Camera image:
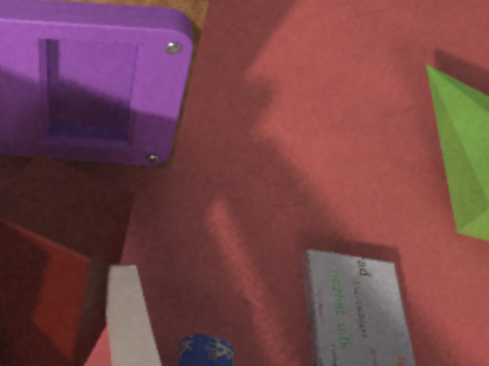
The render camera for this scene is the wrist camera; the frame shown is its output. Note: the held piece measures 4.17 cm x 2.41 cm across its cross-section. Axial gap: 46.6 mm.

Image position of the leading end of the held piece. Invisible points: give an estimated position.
(74, 241)

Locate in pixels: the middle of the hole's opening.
(88, 99)

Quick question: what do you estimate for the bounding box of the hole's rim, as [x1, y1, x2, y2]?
[45, 43, 138, 146]

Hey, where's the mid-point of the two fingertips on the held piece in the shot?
(41, 285)

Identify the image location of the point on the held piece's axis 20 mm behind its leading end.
(33, 298)

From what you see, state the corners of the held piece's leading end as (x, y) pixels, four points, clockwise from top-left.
(41, 155), (133, 192), (105, 321), (25, 281)

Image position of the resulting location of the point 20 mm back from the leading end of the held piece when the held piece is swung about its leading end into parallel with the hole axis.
(67, 326)

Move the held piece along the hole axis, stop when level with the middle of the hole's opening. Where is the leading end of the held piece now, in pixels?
(86, 94)

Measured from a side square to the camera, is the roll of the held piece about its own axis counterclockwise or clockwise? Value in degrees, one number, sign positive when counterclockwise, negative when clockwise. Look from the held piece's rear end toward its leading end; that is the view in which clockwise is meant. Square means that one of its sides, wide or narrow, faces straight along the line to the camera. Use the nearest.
19

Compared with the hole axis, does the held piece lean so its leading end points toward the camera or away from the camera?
away

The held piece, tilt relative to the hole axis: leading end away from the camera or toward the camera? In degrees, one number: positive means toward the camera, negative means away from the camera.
-20

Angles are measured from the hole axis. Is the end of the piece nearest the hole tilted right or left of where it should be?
right

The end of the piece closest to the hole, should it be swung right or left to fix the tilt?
It should be swung left.

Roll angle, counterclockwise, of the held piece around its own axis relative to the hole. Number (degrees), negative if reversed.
-1

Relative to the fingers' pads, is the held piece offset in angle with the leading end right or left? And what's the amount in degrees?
right, 30°

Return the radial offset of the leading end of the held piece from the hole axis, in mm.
2 mm
